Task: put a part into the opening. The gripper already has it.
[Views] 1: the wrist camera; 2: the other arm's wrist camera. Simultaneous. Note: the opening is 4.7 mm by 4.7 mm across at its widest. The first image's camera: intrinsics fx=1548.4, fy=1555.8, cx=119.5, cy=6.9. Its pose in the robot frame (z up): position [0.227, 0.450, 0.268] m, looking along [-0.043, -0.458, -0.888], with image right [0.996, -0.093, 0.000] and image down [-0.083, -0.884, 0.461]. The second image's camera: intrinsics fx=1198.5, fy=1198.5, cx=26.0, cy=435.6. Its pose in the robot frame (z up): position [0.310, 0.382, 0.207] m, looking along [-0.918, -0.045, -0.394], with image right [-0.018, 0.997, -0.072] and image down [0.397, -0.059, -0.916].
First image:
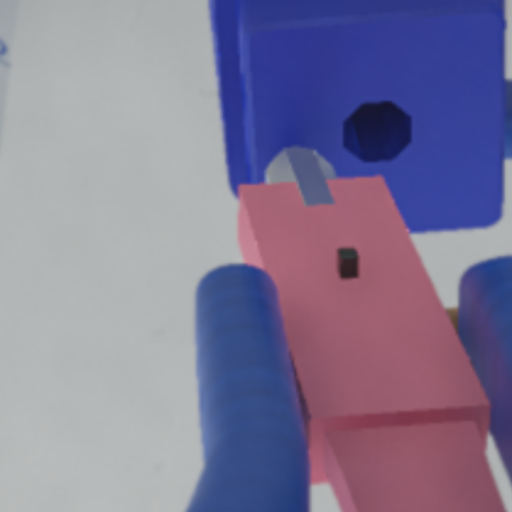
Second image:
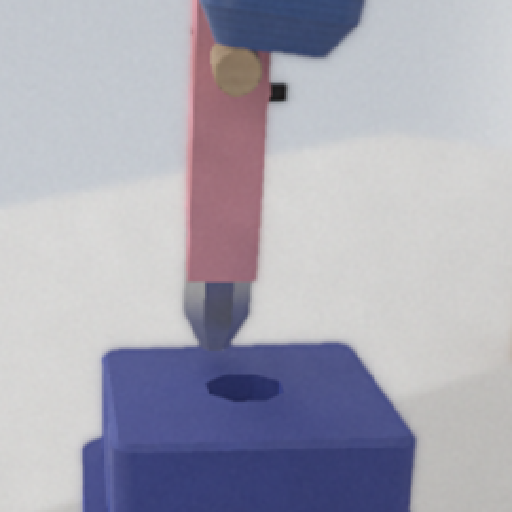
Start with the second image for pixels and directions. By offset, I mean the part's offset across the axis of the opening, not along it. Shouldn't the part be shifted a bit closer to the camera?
Yes
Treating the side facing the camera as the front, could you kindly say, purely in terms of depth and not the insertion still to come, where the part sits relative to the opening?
Behind it
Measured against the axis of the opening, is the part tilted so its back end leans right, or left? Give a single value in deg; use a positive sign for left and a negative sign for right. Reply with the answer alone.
-1
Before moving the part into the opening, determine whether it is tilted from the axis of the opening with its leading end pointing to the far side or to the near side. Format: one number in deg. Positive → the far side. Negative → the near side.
+5
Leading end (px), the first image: (291, 160)
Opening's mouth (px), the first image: (377, 132)
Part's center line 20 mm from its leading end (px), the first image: (358, 339)
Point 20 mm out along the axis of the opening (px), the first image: (429, 310)
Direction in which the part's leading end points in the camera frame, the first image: [-0.09, -0.41, 0.91]
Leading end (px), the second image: (214, 344)
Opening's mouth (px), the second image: (244, 387)
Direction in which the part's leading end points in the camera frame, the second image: [0.03, 0.88, 0.48]
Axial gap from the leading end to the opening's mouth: 1 mm
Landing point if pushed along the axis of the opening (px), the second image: (214, 356)
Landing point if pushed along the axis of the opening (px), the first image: (289, 153)
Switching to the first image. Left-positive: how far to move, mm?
-6 mm
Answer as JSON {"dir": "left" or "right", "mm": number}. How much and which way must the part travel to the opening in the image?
{"dir": "right", "mm": 6}
